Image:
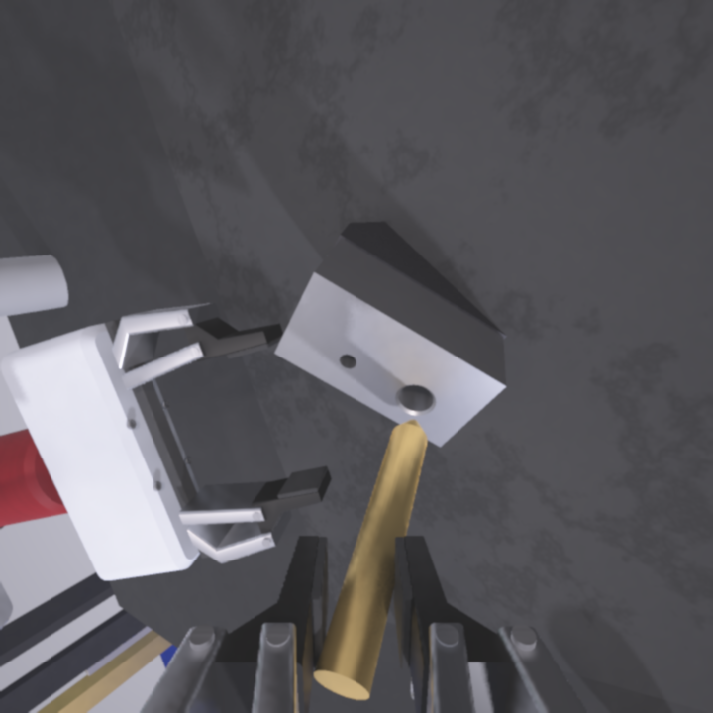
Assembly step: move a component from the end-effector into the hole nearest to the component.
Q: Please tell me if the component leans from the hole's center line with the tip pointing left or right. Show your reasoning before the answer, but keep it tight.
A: Tip at (413, 422)
50 mm back along its center line: (382, 534)
If it were straight, that would be at (390, 537)
The difference has a component of 8.6 px left
At about 3.36 px/mm, that's 8.6 / 3.36 = 2.6 mm
Its tail end leans asin(2.6 / 50) = 3° that way, so its tip points right
Final answer: Right
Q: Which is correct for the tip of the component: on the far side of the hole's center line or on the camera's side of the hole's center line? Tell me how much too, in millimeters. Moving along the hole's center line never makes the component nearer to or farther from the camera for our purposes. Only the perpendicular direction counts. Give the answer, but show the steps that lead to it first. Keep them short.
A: Tip at (413, 422), hole at (415, 400)
Gap along the axis ≈ 7.1 mm
Pushed straight in, it lands at (415, 410)
Its miss has a component of 10.0 px away from the camera
Scale that way ≈ 1.84 px/mm
Offset = 10.0 / 1.84 = 5.4 mm
Final answer: Far side, 5.4 mm
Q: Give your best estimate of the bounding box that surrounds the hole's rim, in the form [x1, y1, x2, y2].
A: [398, 386, 433, 413]
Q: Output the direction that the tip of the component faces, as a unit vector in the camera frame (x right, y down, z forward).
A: [0.29, -0.57, 0.77]
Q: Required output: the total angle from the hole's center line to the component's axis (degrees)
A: 3 deg
